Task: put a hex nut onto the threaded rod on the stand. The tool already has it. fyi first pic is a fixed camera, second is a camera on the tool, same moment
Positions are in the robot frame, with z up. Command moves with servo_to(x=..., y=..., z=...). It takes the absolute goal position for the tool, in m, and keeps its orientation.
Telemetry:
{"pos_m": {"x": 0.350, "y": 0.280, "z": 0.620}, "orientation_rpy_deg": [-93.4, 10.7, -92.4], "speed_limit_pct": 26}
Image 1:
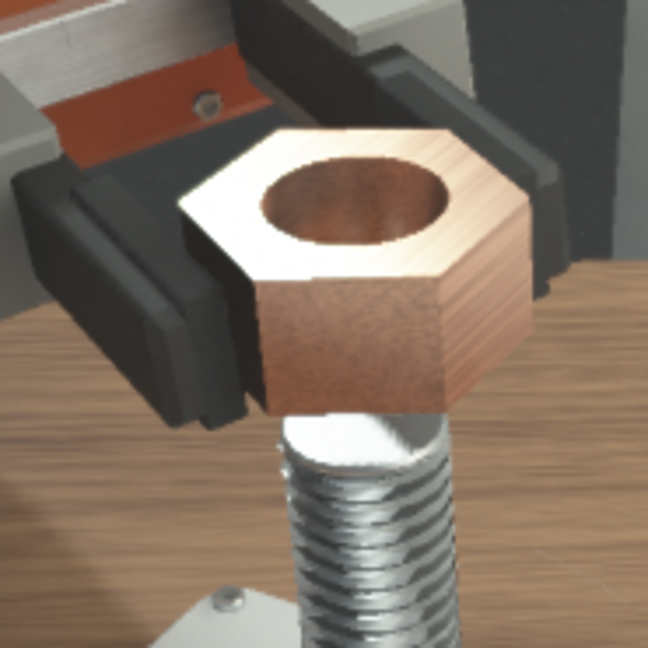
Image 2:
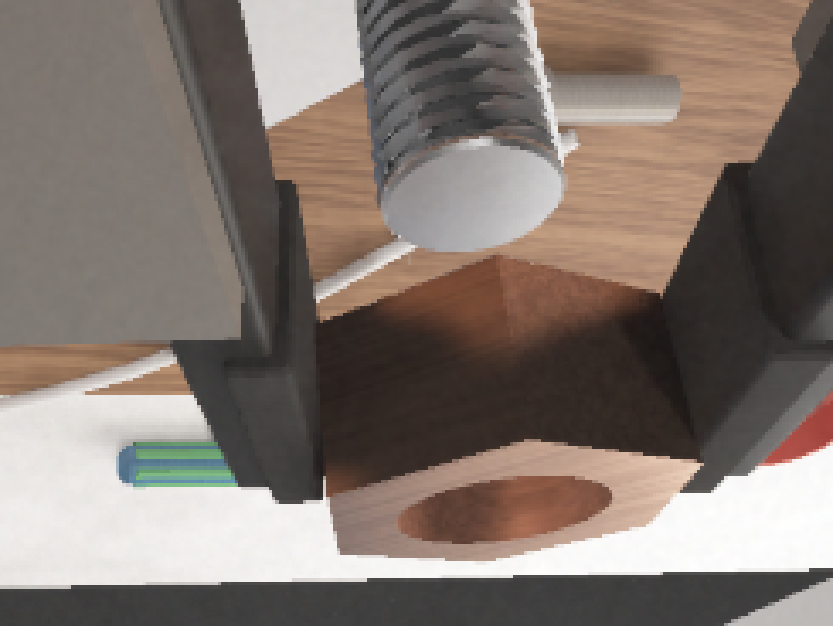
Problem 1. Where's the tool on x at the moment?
0.350 m
